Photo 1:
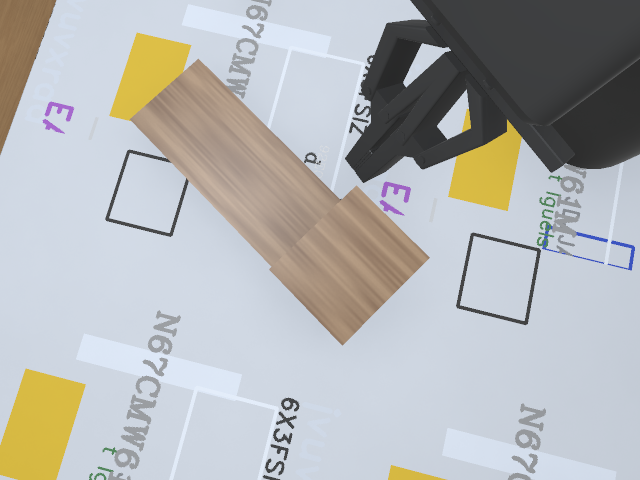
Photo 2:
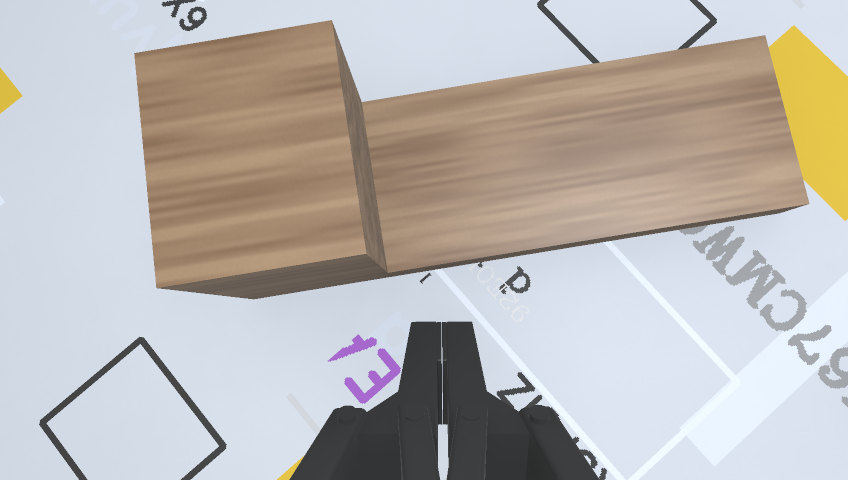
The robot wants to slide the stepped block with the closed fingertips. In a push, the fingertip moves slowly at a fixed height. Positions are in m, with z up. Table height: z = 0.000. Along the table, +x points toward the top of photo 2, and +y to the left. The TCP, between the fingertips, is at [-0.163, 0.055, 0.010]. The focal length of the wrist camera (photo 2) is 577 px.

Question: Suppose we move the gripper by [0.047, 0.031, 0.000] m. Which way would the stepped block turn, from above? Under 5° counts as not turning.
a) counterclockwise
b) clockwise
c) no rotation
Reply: b
